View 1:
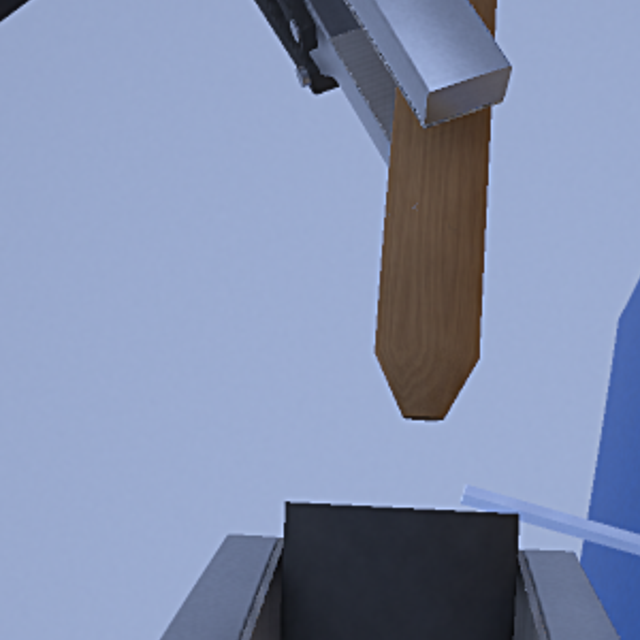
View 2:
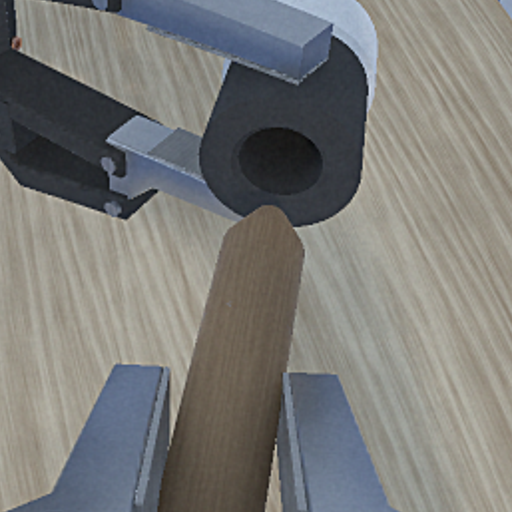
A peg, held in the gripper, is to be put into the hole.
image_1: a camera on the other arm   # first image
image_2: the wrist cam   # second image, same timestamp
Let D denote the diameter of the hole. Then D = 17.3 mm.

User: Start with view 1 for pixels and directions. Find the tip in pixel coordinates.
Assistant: [423, 418]

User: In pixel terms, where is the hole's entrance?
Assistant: [402, 507]

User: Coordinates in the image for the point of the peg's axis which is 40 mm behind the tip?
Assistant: [439, 161]

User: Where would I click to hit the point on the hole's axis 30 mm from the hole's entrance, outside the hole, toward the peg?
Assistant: [414, 301]

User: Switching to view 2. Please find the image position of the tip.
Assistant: [270, 216]

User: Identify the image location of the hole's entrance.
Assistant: [279, 166]

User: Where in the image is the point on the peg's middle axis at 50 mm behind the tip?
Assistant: [223, 441]

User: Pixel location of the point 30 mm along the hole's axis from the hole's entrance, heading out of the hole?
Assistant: [256, 272]

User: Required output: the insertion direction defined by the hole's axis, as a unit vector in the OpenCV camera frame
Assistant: [0.12, -0.76, 0.64]

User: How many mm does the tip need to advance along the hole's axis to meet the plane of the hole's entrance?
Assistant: 12.9 mm

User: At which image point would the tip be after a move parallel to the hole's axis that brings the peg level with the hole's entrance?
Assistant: [279, 175]

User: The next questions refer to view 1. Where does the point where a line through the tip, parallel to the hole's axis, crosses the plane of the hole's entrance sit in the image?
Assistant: [418, 508]

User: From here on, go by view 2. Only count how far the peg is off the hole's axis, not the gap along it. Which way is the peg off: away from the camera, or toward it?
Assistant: away

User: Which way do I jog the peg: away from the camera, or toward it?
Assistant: toward
